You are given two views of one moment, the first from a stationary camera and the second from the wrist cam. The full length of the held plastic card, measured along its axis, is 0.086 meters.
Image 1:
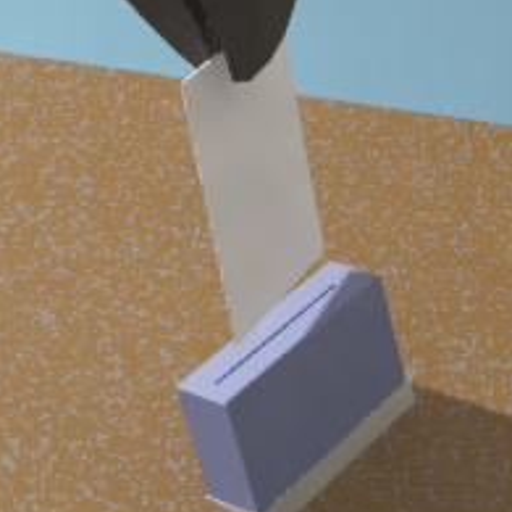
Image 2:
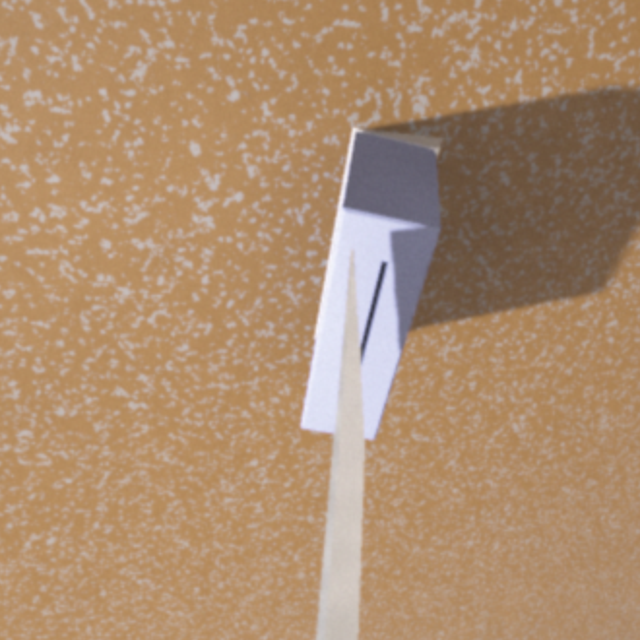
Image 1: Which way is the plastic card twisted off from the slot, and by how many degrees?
Counterclockwise, 13°

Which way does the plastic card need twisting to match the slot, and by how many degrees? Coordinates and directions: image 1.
Clockwise, 13°

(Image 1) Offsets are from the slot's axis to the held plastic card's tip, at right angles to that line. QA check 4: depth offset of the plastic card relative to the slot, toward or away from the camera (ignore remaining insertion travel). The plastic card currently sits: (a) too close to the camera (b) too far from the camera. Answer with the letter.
b
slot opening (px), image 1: (277, 332)
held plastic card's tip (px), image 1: (282, 296)
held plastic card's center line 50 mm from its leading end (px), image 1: (253, 152)
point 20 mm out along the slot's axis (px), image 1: (262, 278)
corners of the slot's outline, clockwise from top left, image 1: (215, 382), (331, 285), (335, 286), (219, 383)
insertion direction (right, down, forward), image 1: [0.18, 0.90, 0.39]
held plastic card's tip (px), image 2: (358, 351)
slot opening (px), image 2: (362, 351)
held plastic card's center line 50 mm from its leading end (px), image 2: (349, 525)
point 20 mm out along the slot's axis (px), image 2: (357, 407)
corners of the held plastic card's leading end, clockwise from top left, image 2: (350, 254), (354, 254), (364, 428), (361, 428)
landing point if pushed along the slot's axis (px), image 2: (360, 329)
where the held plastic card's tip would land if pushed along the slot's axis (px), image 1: (288, 319)
